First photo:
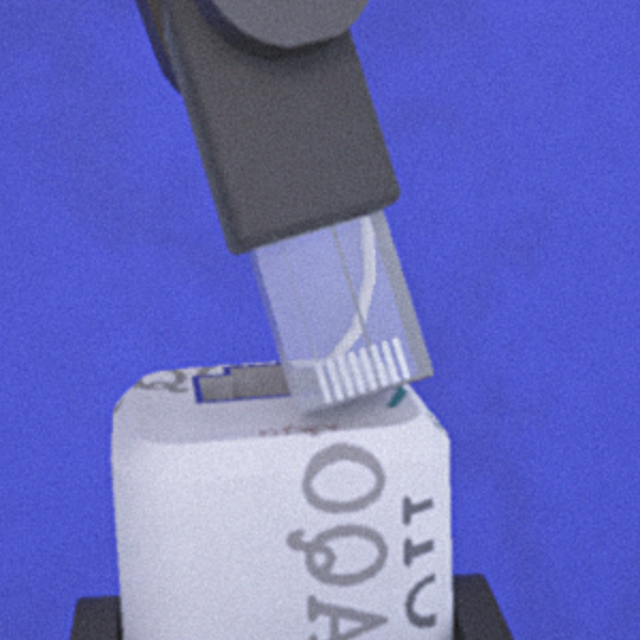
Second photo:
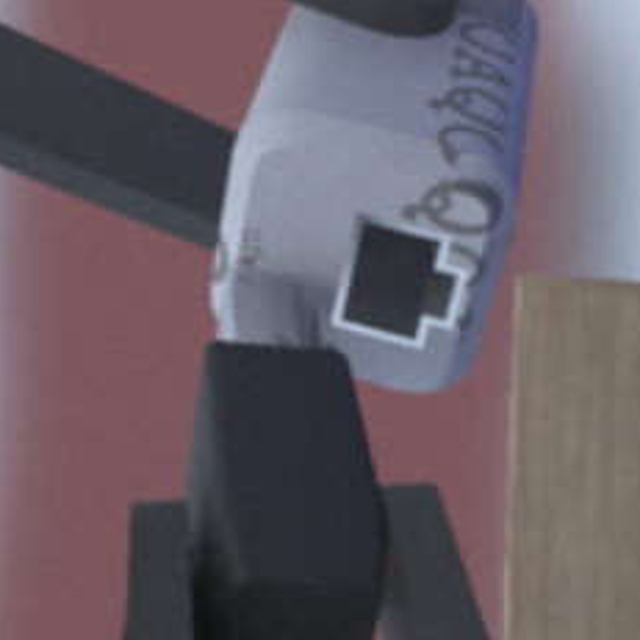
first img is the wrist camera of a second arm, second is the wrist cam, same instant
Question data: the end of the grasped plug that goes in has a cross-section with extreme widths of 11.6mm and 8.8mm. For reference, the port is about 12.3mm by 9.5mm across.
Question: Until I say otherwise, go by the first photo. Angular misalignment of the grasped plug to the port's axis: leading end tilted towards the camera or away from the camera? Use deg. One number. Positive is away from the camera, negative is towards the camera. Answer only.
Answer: -13
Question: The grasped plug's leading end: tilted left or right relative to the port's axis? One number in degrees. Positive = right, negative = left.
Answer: +15
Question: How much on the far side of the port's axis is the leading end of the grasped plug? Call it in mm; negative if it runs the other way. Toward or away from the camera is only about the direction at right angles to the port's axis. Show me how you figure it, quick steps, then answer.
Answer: The first photo: leading end at (363, 394), port at (264, 384)
The second photo: leading end at (253, 323), port at (390, 281)
Let g be the gap along the axis, d the offset away from the first photo's camera, and s the offset to the right in the first photo
s ≈ 9.0 mm
In the first photo it looks -1.2 mm out along the axis: 0.95 g + 0.31 d - 0.01 s = -1.2
In the second photo it looks -11.7 mm across the axis (right is positive): 0.99 d - 0.16 s = -11.7
Solving: g = 2.2 mm, d = -10.4 mm
Answer: -10.4
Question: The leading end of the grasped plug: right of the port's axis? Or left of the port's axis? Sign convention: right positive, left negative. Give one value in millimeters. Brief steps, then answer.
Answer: Leading end at (363, 394), port at (264, 384)
Gap along the axis ≈ 2.1 mm
Pushed straight in, it lands at (364, 417)
Its miss has a component of 98.0 px right
Scale that way ≈ 10.87 px/mm
Offset = 98.0 / 10.87 = 9.0 mm
Answer: +9.0
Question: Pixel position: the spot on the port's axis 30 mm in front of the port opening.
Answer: (249, 72)
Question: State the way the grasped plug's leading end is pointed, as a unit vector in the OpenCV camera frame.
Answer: [0.29, 0.95, -0.08]
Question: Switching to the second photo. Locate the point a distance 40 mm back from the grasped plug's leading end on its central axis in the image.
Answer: (294, 629)
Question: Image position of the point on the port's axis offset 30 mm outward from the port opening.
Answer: (333, 536)
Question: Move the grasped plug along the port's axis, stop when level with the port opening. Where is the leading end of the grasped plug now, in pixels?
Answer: (258, 308)
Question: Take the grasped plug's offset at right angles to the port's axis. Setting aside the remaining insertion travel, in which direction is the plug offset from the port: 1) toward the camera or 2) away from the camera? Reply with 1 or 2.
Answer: 2
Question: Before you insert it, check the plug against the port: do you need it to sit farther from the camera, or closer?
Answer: Closer
